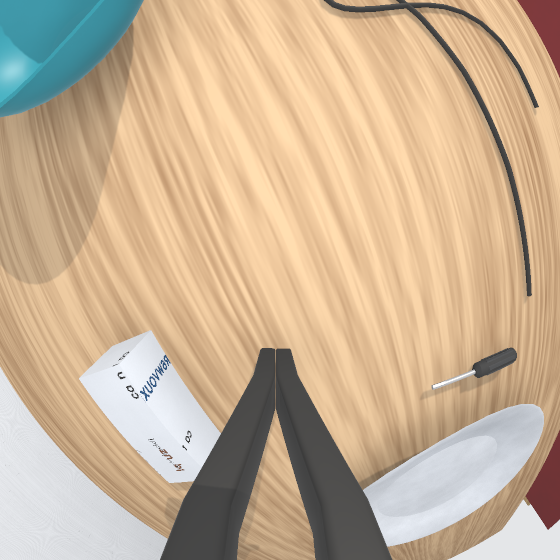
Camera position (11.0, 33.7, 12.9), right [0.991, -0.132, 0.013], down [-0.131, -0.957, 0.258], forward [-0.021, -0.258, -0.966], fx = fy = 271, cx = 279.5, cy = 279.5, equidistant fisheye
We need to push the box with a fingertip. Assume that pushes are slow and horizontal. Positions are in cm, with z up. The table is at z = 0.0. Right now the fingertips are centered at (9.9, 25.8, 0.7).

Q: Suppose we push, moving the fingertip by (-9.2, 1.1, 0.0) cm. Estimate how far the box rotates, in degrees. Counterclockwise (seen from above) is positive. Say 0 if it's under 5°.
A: 41

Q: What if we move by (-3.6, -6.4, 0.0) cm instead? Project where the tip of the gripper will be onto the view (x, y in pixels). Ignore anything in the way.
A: (235, 447)

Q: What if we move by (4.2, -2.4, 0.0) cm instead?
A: (353, 390)

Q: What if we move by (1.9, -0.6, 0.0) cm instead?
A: (312, 370)

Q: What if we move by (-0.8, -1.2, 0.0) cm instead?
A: (264, 386)
